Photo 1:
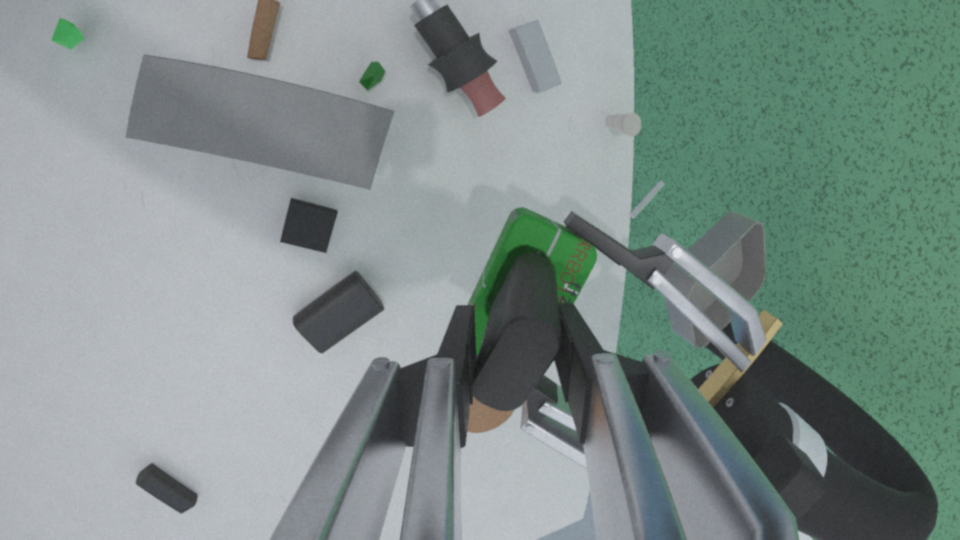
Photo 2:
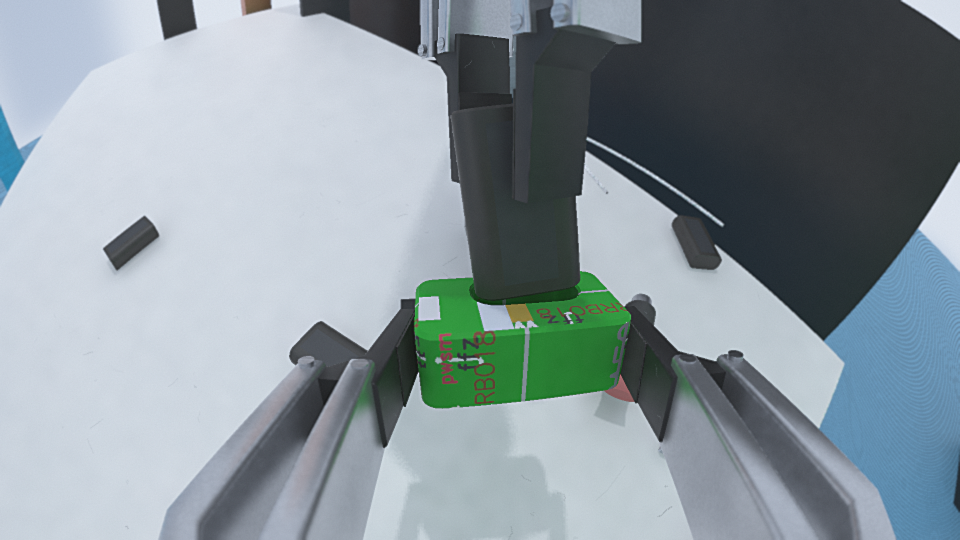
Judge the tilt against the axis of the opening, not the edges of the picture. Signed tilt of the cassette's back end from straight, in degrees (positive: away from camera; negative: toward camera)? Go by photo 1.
+3°
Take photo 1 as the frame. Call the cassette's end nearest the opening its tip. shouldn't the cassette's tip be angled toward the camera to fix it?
no
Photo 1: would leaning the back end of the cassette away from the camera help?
no
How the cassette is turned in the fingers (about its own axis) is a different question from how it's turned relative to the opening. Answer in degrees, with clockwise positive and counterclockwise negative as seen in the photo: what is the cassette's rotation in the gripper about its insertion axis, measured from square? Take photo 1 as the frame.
+27°
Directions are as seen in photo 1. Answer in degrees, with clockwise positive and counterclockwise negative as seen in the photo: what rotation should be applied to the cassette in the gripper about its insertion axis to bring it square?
-27°
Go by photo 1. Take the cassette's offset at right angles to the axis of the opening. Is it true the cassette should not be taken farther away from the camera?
Yes
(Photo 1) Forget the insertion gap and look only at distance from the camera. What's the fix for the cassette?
Move it toward the camera.
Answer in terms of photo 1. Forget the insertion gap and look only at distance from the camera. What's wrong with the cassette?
Too far from the camera.
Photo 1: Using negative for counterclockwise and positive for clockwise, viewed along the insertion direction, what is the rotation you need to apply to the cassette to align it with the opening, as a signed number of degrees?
-2°
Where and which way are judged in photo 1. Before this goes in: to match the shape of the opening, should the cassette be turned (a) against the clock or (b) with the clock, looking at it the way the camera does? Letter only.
a
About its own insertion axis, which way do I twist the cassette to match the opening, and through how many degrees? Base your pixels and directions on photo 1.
Counterclockwise, through 2 degrees.
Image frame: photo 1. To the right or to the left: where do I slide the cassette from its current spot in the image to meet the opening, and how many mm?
To the left, 1.9 mm
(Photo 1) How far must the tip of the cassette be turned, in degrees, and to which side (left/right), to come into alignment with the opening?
7 degrees, left
